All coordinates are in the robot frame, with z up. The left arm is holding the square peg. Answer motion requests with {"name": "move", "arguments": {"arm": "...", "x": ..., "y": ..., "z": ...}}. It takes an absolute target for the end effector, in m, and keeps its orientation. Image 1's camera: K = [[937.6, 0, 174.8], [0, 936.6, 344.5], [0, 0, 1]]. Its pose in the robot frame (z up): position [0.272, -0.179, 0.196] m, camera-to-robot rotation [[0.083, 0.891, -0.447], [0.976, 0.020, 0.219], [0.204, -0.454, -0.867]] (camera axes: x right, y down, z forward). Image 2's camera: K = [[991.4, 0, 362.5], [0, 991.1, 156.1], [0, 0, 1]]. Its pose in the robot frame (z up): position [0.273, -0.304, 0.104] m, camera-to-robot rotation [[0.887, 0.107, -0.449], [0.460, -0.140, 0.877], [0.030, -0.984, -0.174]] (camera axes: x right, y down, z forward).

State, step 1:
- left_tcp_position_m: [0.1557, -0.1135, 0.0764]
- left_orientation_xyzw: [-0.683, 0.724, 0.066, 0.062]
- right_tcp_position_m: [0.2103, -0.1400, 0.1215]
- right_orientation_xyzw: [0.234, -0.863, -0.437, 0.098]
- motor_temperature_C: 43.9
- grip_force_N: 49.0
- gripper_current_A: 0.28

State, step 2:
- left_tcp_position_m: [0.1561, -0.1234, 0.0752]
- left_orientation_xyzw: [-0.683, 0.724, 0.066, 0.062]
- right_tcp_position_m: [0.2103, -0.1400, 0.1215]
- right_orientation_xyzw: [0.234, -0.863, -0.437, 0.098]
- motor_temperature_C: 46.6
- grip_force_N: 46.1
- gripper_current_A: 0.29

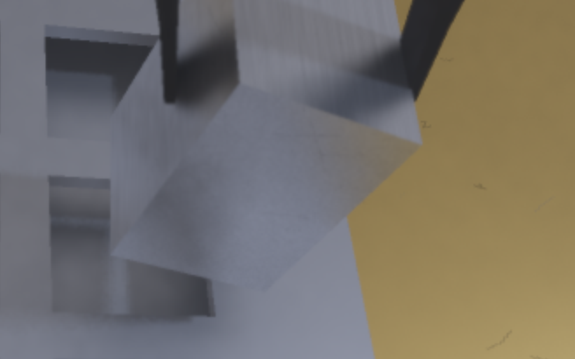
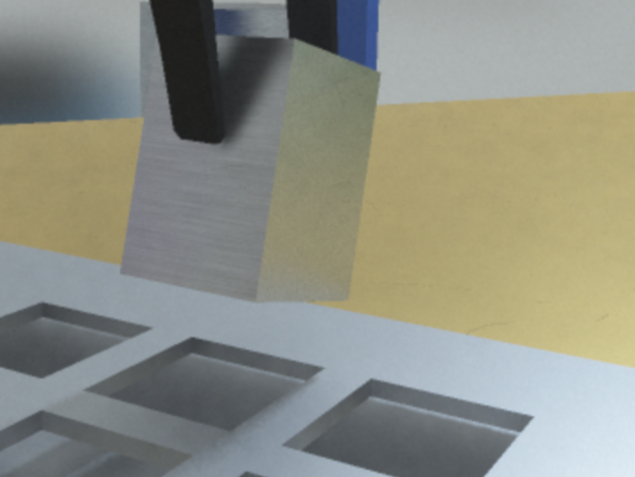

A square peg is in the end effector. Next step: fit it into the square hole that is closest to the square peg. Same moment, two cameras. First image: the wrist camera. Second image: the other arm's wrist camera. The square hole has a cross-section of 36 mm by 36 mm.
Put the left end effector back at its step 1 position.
{"name": "move", "arguments": {"arm": "left", "x": 0.1557, "y": -0.1135, "z": 0.0764}}

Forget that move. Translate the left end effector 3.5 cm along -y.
{"name": "move", "arguments": {"arm": "left", "x": 0.1561, "y": -0.1584, "z": 0.0752}}
